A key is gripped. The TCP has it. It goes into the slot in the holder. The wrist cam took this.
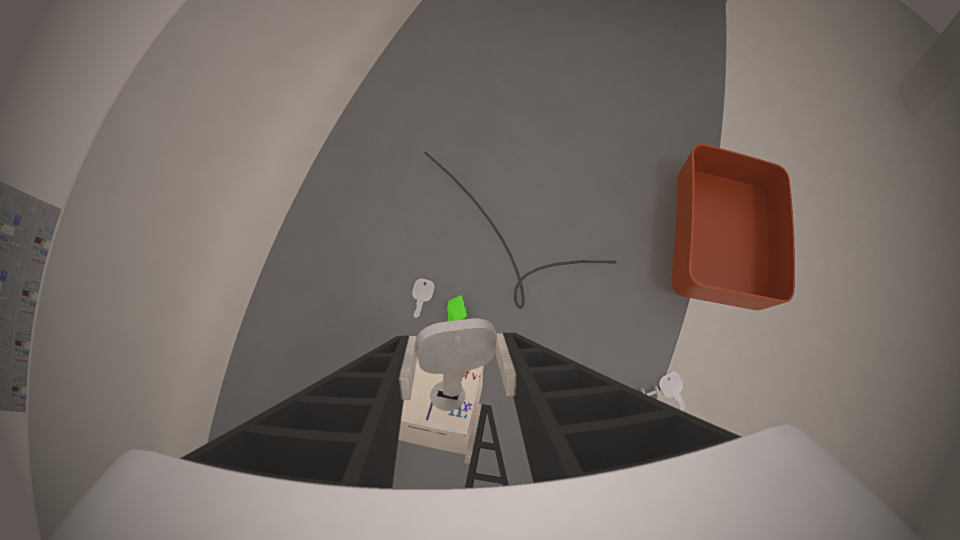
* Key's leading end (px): (453,393)
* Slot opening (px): (447,395)
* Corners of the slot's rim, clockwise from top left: (438,390), (459,394), (457,400), (436,396)
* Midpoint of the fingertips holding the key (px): (456,344)
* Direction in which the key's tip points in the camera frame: [-0.09, 0.71, 0.70]
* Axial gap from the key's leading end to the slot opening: 2.8 mm
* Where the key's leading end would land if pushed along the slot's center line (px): (453,396)
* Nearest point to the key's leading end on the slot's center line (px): (447,392)
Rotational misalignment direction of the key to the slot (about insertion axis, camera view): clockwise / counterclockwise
counterclockwise
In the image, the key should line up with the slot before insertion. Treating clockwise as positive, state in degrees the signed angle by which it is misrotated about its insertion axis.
-24°
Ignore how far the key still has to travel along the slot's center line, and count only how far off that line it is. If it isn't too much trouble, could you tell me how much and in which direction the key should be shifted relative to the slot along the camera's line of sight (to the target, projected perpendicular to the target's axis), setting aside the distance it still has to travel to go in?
0.8 mm away from the camera
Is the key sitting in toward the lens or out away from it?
in
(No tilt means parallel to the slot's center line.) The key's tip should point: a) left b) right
b
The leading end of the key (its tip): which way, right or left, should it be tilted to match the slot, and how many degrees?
Right, 3°
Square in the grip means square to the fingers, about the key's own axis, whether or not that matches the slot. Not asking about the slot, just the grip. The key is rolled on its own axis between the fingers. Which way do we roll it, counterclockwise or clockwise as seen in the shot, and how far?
Clockwise, 9°
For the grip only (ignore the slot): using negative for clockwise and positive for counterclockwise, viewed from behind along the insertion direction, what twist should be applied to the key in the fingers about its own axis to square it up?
-9°
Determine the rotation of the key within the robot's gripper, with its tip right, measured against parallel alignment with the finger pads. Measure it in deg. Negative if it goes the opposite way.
-3
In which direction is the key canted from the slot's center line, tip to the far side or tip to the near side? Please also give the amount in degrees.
4° to the far side
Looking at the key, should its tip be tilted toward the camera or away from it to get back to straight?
toward
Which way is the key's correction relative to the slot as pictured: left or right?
Left
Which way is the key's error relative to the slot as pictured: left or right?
Right
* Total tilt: 5°
